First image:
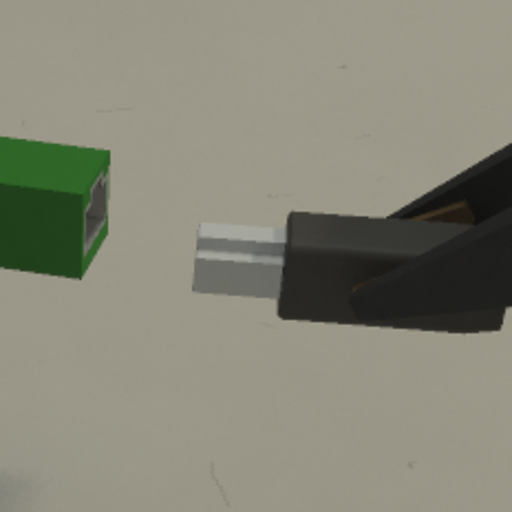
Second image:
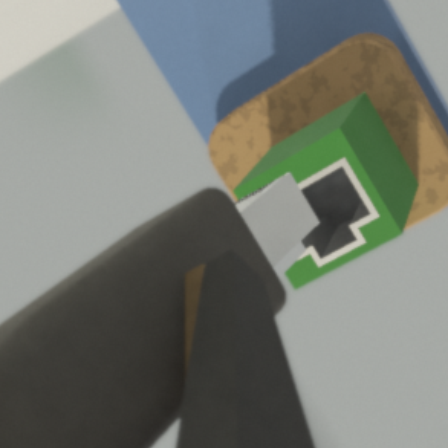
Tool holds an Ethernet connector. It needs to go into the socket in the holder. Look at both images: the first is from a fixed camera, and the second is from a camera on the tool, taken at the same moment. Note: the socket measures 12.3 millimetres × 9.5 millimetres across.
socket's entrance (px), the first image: (95, 215)
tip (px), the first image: (195, 258)
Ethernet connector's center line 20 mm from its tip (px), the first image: (311, 267)
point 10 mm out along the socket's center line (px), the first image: (151, 222)
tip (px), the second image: (266, 217)
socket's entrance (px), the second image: (316, 212)
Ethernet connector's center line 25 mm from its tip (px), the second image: (163, 306)
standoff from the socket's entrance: 18 mm
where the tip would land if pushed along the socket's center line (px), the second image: (295, 176)
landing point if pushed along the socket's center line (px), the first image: (94, 243)
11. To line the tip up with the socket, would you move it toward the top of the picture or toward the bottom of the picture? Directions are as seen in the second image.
down
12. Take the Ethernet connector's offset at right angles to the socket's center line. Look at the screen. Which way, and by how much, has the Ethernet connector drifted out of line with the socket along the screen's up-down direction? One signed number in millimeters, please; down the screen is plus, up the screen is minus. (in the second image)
-5 mm
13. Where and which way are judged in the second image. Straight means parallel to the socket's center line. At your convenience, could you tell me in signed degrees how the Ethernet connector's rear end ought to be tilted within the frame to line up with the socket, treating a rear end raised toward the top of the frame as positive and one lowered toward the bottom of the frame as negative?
+4.4°
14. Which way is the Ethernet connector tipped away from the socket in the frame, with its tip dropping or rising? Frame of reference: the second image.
rising
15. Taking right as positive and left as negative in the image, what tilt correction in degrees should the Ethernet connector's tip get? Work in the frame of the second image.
-11.1°
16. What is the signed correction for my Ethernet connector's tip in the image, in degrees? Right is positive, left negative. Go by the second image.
-11.1°
